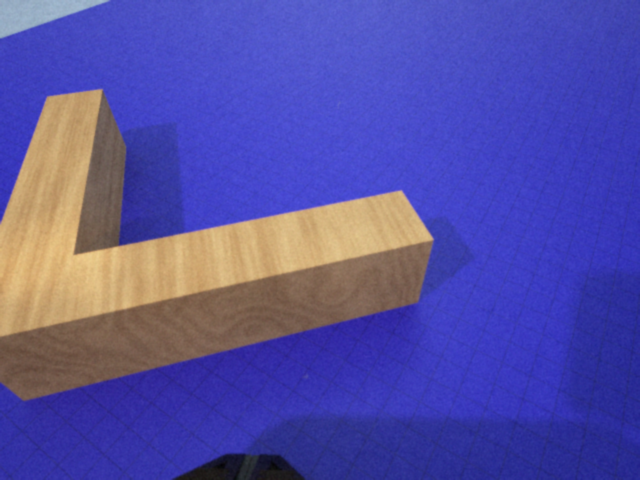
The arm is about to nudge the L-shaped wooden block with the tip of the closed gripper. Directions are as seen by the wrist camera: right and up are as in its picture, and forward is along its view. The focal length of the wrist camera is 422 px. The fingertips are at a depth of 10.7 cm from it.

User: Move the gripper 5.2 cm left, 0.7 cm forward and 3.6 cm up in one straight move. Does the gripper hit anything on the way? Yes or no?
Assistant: Yes

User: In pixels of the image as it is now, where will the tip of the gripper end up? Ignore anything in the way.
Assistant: (66, 315)
